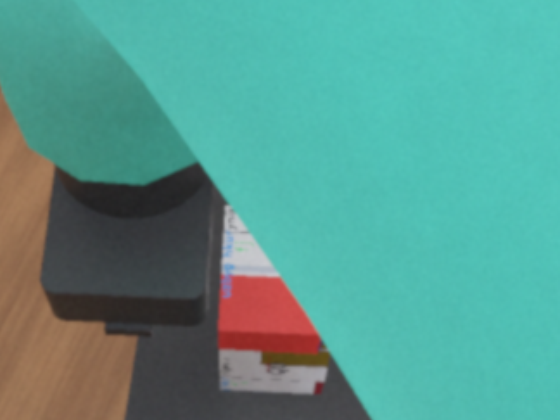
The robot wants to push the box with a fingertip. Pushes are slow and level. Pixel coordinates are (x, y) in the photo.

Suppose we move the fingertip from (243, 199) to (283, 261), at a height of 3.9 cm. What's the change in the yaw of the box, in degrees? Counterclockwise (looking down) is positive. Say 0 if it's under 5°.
-9
